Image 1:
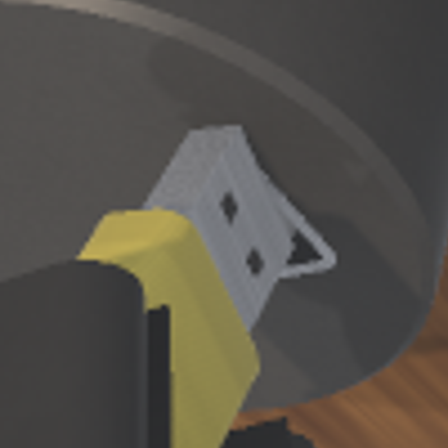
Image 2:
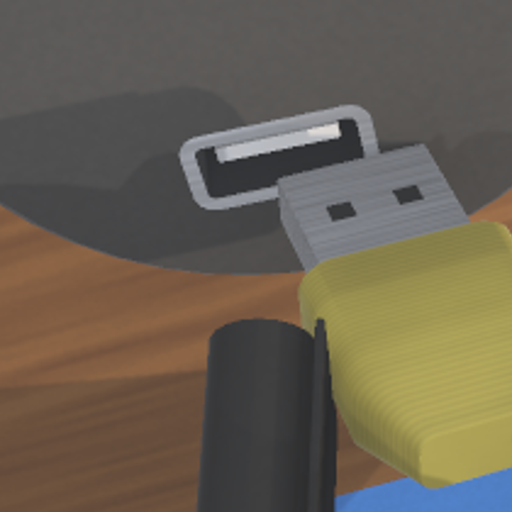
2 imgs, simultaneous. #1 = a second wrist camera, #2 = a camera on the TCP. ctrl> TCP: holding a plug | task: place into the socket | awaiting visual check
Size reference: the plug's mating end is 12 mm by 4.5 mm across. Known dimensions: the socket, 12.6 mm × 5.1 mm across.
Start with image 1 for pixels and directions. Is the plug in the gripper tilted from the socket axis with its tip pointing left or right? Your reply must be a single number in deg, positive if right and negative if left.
+8.9
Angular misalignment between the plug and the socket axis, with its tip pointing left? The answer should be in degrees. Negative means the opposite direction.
-8.9
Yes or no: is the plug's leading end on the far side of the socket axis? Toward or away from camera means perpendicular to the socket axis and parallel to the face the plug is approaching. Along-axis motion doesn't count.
no
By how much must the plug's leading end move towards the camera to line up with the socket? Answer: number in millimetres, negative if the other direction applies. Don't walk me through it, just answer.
-5.3
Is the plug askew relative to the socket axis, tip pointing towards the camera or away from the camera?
away
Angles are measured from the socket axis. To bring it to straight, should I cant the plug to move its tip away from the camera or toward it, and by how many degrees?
Tip toward the camera, 9.2°
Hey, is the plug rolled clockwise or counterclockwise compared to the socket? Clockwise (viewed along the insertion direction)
clockwise
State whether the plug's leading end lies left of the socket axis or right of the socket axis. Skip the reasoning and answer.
left
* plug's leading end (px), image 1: [243, 188]
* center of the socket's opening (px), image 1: [257, 218]
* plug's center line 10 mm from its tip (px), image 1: [194, 274]
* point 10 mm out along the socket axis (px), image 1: [226, 321]
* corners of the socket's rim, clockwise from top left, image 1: [186, 175], [239, 162], [325, 259], [274, 269]
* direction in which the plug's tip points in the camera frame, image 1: [0.40, -0.72, 0.57]
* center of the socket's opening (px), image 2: [281, 158]
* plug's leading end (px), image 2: [352, 181]
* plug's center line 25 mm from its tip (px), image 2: [468, 397]
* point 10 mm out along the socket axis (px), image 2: [292, 245]
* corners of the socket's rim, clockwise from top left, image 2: [192, 150], [355, 115], [367, 166], [209, 199]
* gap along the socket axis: 1.5 mm
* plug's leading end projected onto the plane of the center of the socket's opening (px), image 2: [350, 169]
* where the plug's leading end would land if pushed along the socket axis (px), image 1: [248, 174]
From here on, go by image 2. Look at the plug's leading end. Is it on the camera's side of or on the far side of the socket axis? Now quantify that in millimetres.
far side, 2.0 mm
